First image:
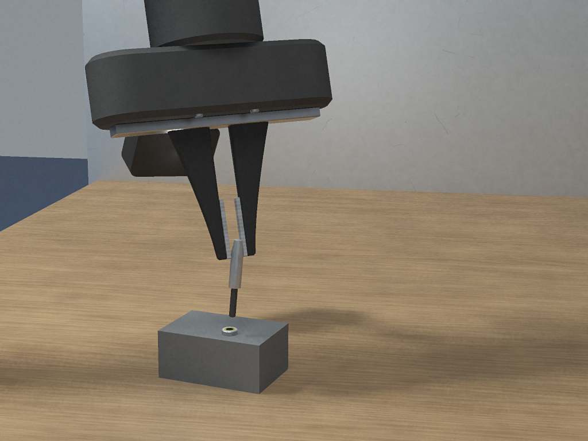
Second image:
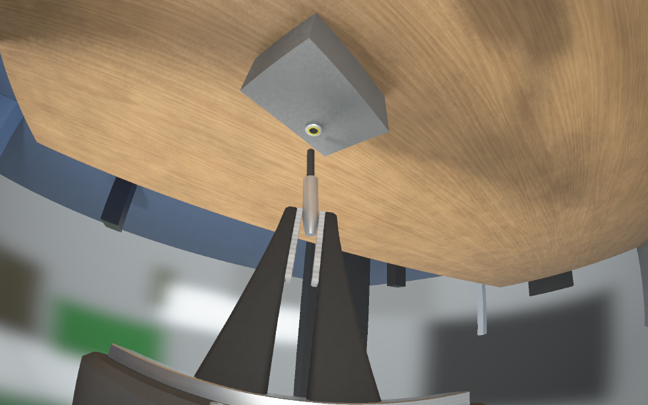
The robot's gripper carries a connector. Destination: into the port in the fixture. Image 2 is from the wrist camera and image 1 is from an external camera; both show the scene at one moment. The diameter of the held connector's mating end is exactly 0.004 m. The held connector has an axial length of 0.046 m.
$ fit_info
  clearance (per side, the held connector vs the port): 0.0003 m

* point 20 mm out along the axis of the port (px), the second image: (309, 161)

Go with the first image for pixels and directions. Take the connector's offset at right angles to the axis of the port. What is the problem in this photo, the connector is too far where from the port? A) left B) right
B

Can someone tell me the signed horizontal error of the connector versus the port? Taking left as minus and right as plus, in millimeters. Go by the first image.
+1.5 mm

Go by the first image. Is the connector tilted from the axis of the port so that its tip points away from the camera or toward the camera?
toward

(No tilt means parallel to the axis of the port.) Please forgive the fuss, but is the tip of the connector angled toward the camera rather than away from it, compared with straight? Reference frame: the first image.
Yes
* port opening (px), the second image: (313, 130)

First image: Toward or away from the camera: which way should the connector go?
Away from the camera

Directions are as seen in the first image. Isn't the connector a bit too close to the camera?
Yes
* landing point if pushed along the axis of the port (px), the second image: (312, 136)
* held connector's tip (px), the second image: (310, 150)

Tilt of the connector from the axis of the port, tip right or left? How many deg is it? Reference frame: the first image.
5 deg left

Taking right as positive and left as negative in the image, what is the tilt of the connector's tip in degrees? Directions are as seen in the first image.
-5°
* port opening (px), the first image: (229, 329)
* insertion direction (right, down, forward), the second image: [0.07, -0.90, 0.43]
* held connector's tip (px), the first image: (232, 316)
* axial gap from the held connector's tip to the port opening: 0.0093 m
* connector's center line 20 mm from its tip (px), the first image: (234, 283)
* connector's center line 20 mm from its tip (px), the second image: (310, 183)
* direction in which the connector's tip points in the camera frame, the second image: [-0.02, -0.90, 0.43]
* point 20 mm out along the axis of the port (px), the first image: (229, 297)
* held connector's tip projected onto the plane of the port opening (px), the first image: (232, 331)
